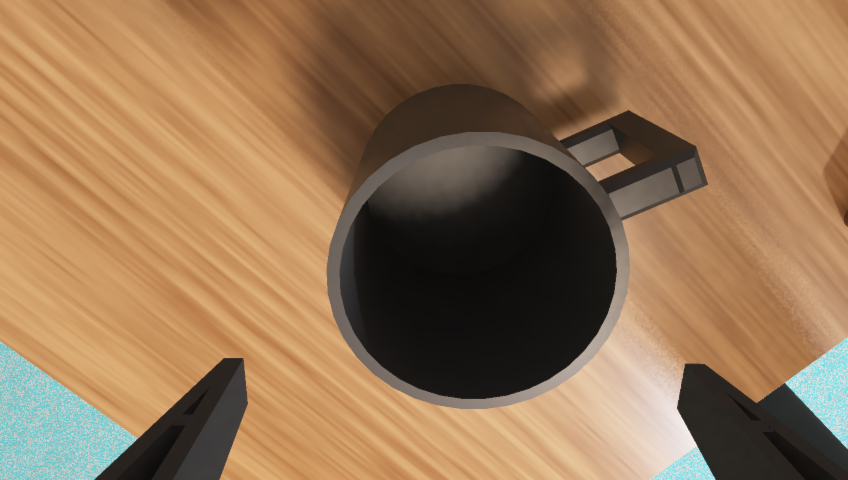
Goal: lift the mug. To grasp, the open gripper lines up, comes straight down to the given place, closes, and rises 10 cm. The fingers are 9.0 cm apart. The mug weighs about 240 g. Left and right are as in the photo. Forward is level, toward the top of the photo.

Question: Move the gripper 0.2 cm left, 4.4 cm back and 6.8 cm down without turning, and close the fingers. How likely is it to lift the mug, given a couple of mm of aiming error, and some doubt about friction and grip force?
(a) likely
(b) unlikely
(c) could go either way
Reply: b

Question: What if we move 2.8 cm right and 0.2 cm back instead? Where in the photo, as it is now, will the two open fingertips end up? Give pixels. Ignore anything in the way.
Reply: [384, 388] and [815, 393]

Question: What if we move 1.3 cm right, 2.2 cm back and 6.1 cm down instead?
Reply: [346, 330] and [638, 334]

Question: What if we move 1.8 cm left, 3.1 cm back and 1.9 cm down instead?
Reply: [205, 446] and [563, 450]

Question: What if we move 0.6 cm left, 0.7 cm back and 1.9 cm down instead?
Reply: [244, 362] and [621, 367]

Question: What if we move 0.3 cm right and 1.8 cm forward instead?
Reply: [250, 302] and [707, 308]
